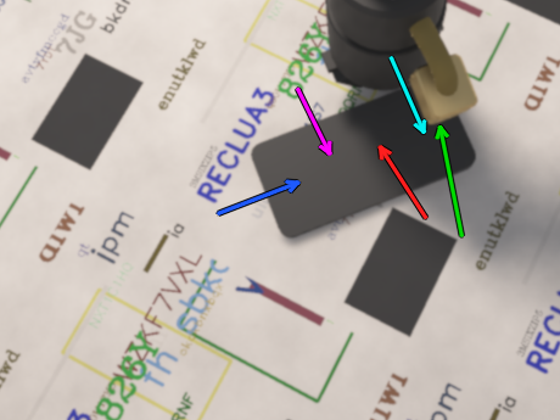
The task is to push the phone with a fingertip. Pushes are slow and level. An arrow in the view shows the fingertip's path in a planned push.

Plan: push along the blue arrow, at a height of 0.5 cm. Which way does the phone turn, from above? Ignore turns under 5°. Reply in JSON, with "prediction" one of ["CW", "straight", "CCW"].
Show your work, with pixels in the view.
The push goes from (218, 213) to (297, 182).
In the view, it goes mostly right.
The center of mass is at (363, 156).
The push's line passes through the center of mass.
Pushing right, through the center of mass, slides it with almost no turn.
Answer: {"prediction": "straight"}
